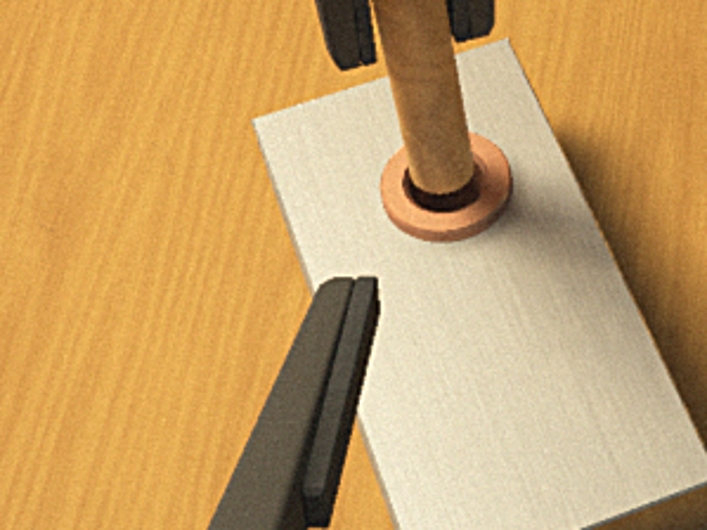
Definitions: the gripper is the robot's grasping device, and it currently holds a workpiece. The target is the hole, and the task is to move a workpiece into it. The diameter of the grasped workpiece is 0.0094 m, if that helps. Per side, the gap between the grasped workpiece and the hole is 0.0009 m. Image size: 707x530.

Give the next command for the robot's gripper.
It's lined up and straight, so slide it straight in.

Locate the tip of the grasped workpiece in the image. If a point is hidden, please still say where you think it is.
(442, 169)

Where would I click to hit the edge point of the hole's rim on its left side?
(407, 186)

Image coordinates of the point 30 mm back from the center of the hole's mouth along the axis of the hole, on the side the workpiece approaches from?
(417, 42)

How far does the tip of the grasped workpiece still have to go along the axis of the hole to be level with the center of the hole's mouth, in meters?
0.0020 m

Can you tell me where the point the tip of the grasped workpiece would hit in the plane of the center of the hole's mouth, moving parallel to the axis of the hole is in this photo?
(444, 178)

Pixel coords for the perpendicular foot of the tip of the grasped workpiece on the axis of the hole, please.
(443, 170)
